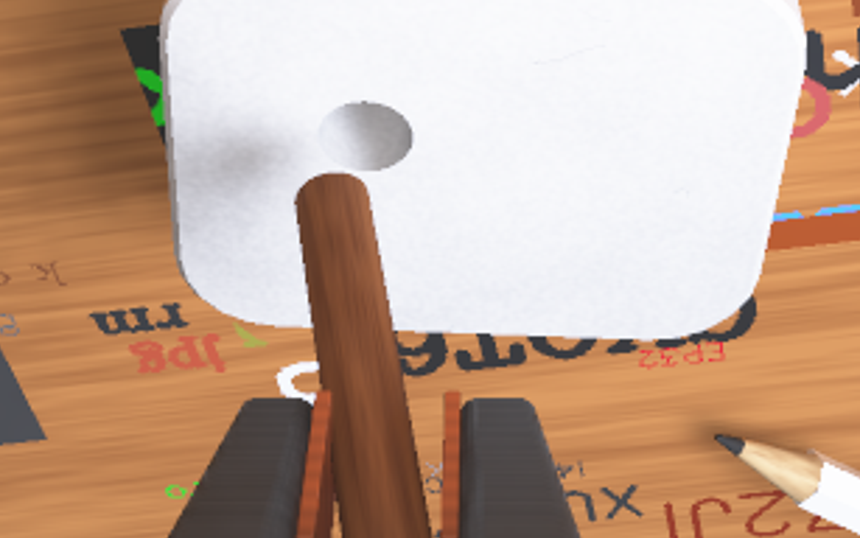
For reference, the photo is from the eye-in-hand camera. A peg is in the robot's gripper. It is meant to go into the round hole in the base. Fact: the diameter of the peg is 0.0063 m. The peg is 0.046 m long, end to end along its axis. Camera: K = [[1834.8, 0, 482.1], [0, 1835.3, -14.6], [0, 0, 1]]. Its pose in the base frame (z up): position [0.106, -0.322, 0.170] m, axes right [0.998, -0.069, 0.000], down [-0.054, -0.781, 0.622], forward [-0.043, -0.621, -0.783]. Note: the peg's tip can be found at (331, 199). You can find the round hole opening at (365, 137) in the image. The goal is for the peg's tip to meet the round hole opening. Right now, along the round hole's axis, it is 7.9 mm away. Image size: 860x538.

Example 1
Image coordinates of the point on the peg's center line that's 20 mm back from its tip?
(362, 383)

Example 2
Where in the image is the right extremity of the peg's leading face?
(368, 197)

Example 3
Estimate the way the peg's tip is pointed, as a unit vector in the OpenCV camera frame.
[-0.18, -0.61, 0.77]

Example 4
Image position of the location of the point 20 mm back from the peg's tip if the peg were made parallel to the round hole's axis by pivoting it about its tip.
(314, 386)

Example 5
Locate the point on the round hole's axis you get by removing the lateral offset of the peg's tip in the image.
(360, 200)

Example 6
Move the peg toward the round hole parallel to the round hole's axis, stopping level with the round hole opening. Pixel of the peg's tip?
(337, 135)

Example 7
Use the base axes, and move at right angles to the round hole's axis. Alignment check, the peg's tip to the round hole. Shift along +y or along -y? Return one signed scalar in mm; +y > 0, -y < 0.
-0.4

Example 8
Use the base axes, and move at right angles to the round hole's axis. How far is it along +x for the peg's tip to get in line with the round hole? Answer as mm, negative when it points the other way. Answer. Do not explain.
2.4

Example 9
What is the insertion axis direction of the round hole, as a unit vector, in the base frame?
[0.00, 0.00, -1.00]

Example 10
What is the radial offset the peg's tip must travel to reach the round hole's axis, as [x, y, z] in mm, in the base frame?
[2.4, -0.4, 0.0]

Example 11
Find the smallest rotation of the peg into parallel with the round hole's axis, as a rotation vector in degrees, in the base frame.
[-1, -10, 0]
